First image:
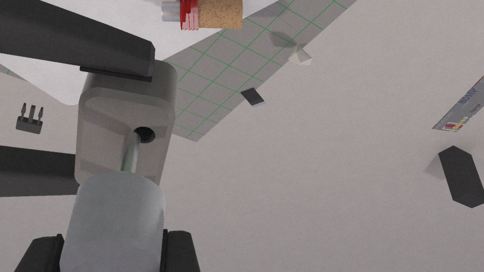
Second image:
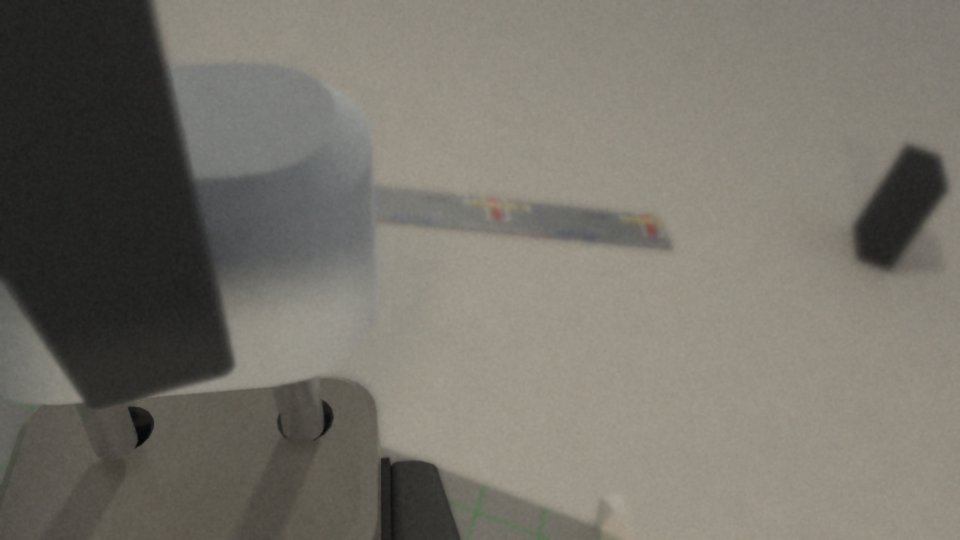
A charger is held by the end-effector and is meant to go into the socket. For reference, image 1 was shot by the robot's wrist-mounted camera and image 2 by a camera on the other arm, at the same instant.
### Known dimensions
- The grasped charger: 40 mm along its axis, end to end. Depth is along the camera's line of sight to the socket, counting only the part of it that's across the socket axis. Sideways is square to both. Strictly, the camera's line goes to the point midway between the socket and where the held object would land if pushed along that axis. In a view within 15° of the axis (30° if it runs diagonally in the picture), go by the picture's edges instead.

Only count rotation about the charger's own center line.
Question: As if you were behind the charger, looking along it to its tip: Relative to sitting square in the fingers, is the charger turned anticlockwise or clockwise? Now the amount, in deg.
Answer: 12 degrees clockwise
